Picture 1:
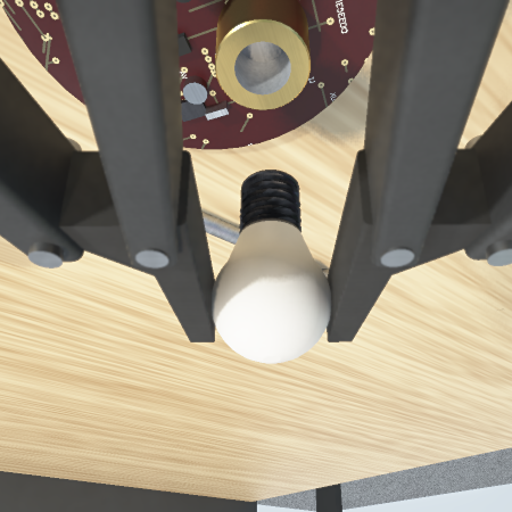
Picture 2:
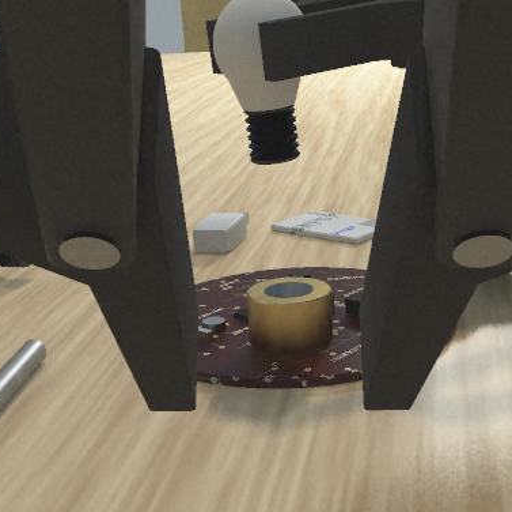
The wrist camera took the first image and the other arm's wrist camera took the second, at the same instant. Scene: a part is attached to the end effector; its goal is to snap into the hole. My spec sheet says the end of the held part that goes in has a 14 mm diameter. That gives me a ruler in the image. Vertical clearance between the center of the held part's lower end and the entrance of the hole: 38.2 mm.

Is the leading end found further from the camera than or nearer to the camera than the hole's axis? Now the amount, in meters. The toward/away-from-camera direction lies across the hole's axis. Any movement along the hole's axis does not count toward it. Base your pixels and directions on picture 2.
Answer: 0.0029 m nearer

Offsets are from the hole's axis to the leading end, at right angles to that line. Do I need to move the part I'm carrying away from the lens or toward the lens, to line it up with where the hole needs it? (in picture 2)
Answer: I need to move it away from the lens.

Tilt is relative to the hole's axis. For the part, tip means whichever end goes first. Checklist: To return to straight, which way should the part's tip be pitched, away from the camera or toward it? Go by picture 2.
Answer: The tip should be pitched 2° toward the camera.

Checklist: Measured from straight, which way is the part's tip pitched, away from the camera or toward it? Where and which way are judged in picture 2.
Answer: The tip is pitched 2° away from the camera.

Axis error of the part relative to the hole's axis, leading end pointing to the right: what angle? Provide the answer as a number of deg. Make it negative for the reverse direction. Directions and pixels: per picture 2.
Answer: 4

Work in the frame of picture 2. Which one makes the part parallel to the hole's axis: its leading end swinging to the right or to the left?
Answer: Left
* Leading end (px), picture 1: (270, 188)
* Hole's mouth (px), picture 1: (262, 69)
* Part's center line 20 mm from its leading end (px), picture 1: (270, 263)
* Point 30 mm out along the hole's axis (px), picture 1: (262, 152)
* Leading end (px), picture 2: (275, 158)
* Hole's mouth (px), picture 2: (288, 289)
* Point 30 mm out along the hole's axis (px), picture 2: (283, 186)
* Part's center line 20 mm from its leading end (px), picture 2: (266, 81)
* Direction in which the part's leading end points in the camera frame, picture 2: [0.13, 0.88, 0.46]
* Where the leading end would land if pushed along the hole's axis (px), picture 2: (282, 293)
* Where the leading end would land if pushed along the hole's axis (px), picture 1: (269, 80)
